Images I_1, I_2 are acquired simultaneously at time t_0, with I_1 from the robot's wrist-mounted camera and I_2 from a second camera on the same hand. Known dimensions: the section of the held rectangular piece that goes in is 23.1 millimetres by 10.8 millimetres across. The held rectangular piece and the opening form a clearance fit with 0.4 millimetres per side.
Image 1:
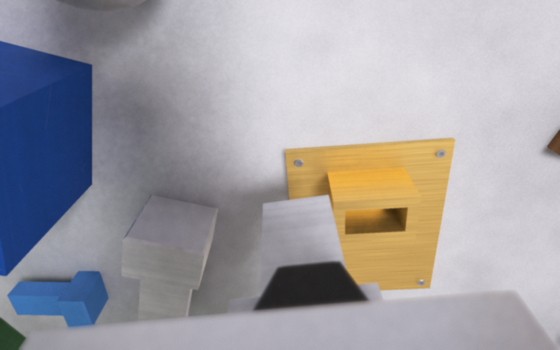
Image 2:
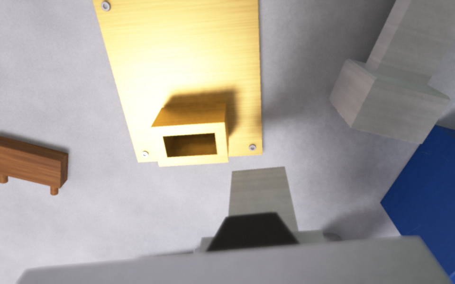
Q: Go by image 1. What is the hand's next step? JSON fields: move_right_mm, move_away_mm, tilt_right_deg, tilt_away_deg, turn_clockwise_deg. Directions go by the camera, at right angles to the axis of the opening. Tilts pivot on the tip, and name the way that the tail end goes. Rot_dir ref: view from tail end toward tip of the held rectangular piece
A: {"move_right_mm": 27.8, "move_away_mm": 18.5, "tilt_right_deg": -2, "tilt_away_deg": -3, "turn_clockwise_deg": 4}
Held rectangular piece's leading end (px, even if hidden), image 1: [297, 209]
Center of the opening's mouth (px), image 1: [375, 221]
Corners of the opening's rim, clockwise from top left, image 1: [345, 210], [407, 207], [405, 231], [345, 234]
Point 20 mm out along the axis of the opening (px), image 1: [388, 256]
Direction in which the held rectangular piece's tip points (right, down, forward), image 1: [-0.02, -0.52, 0.85]
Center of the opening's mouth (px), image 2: [190, 145]
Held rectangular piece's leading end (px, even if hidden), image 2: [259, 177]
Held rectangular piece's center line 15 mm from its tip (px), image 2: [260, 198]
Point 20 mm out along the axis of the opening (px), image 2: [183, 170]
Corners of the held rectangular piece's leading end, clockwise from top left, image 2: [235, 171], [281, 167], [282, 183], [237, 186]
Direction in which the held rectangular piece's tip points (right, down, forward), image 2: [0.06, -0.46, 0.89]
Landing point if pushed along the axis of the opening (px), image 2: [257, 166]
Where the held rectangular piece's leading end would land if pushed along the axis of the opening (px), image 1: [296, 196]
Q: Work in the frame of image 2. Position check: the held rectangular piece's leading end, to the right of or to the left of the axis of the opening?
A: Right
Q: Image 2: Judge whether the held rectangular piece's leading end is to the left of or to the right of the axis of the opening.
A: Right
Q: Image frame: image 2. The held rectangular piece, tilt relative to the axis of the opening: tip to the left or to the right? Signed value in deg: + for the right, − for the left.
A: 2
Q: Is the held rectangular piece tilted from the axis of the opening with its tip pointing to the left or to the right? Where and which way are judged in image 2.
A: Right
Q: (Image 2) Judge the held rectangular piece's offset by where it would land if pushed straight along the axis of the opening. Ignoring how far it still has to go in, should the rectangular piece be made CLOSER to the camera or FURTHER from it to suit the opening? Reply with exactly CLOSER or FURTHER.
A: CLOSER
